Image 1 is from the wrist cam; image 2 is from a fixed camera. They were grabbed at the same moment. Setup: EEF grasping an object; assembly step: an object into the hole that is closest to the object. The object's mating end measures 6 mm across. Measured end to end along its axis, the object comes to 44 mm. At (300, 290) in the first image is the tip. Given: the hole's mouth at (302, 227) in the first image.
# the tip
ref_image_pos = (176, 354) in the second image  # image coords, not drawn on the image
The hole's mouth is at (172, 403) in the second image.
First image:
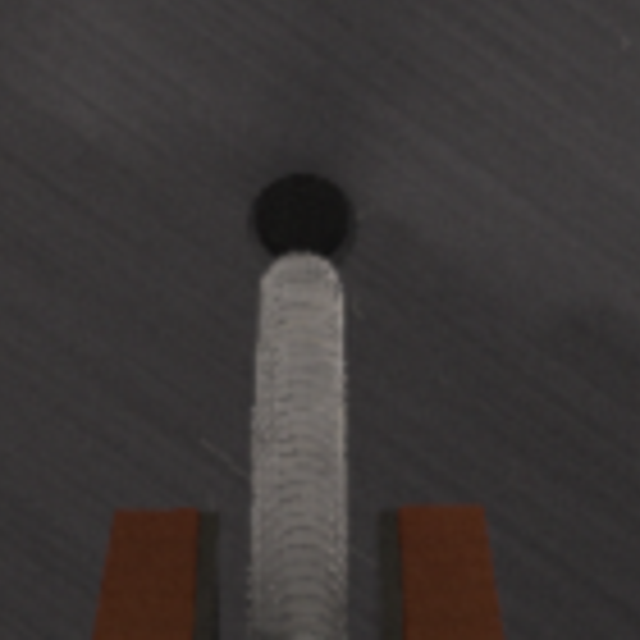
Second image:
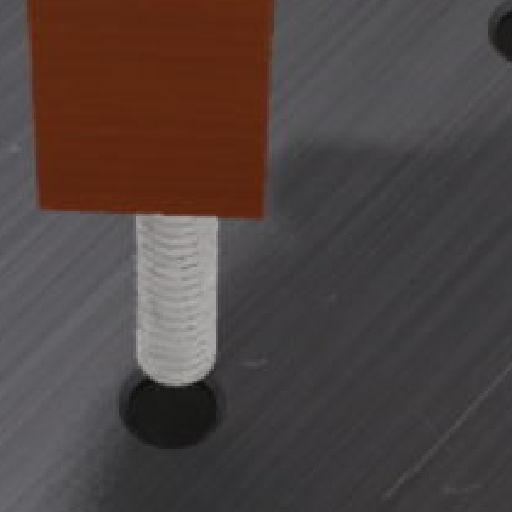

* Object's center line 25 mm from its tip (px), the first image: (298, 561)
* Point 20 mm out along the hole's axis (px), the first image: (300, 419)
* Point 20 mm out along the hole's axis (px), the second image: (172, 247)
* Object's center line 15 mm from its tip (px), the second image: (176, 235)
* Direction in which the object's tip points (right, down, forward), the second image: [0.01, 0.60, 0.80]
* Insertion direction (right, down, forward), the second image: [0.01, 0.60, 0.80]
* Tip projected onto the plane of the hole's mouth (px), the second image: (176, 404)
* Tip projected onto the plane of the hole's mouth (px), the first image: (300, 231)
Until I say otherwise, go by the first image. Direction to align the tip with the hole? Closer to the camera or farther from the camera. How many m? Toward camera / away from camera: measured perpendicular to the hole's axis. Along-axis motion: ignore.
Closer, 0.0003 m
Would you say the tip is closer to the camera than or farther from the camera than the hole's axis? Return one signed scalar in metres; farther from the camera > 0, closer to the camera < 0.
+0.0003
